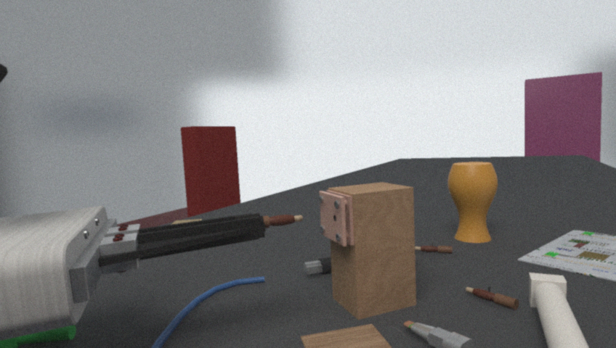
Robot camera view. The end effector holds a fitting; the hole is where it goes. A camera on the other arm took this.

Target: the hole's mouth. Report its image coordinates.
(334, 218)

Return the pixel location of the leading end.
(301, 218)

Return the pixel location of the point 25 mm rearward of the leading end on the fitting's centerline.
(265, 222)

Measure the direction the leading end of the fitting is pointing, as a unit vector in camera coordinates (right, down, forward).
[0.92, -0.05, 0.40]

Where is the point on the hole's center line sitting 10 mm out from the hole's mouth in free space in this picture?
(322, 219)

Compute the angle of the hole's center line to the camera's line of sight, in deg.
65°

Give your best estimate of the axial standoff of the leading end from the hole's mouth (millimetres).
26.8 mm

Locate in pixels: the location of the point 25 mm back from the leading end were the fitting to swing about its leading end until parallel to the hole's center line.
(265, 223)

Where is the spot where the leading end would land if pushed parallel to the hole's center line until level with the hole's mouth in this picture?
(337, 213)

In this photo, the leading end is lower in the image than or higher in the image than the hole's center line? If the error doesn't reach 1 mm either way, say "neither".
higher

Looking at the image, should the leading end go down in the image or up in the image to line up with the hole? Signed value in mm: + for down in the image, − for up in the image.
+3.1

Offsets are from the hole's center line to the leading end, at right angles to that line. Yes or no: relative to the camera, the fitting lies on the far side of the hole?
No

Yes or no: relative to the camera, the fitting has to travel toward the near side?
No
